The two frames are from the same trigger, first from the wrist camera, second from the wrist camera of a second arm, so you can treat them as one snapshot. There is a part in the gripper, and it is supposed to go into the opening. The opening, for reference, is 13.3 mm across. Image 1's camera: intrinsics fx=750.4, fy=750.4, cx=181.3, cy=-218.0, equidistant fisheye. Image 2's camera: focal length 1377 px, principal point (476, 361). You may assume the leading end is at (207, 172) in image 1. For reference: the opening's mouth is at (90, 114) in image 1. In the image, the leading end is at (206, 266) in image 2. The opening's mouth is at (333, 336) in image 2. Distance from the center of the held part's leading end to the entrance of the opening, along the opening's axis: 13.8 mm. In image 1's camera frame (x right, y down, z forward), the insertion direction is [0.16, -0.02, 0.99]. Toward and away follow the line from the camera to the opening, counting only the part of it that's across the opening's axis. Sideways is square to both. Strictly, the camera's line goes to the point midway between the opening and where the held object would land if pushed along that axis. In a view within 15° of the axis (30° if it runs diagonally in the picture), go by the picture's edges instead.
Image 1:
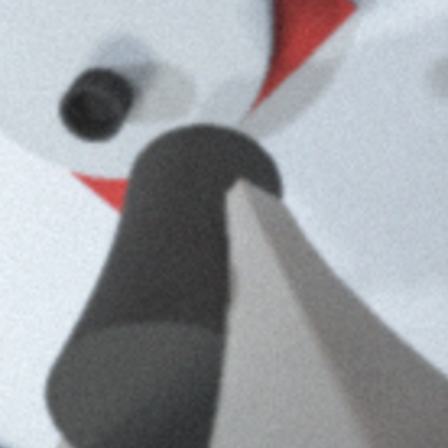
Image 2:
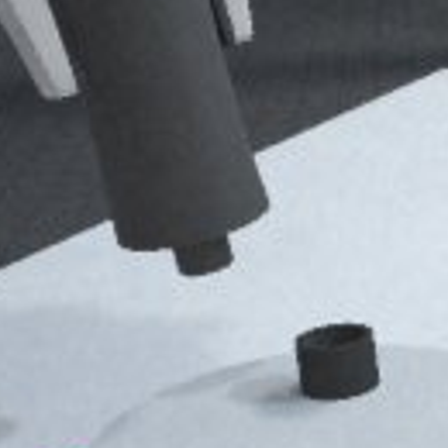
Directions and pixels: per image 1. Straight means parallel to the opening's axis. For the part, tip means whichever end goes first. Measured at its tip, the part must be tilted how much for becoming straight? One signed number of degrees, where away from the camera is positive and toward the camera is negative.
-6°

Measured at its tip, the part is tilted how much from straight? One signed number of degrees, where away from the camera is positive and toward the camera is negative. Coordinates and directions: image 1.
+6°
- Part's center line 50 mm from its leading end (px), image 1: (189, 292)
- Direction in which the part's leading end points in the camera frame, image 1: [0.10, 0.07, 0.99]
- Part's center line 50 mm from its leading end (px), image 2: (142, 43)
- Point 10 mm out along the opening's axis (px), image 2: (327, 291)
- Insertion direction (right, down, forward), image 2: [0.10, 0.93, 0.34]
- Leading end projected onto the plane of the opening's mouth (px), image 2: (217, 325)
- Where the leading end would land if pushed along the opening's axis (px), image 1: (215, 144)

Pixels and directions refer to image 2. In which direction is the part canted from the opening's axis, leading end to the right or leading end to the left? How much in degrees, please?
Right, 6°

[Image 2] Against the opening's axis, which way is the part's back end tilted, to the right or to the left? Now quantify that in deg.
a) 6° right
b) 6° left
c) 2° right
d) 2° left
b

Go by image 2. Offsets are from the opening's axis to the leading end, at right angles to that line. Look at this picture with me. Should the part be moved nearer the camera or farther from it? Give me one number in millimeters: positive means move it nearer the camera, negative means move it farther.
+20 mm

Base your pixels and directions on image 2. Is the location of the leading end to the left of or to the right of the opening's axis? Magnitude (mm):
Left, 25 mm

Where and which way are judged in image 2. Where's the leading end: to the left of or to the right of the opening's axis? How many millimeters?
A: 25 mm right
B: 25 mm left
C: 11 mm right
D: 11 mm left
B
